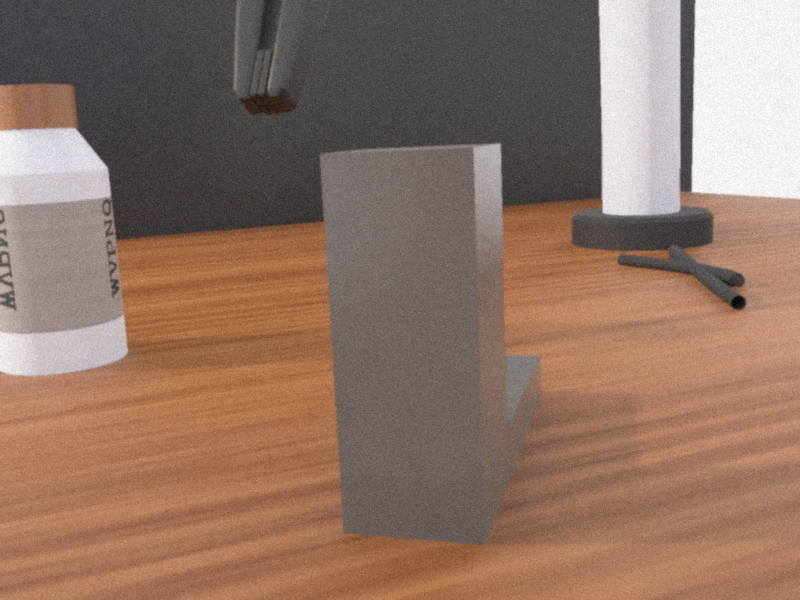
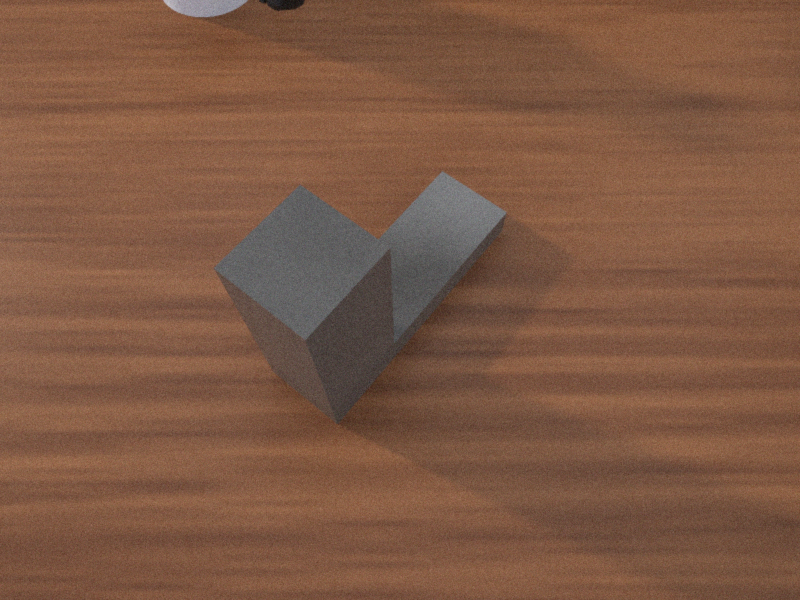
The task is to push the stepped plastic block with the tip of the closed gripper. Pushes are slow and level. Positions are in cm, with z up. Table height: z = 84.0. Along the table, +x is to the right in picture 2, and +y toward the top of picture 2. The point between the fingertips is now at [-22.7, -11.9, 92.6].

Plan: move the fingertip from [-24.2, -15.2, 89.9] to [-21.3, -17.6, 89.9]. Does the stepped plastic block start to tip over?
Yes.
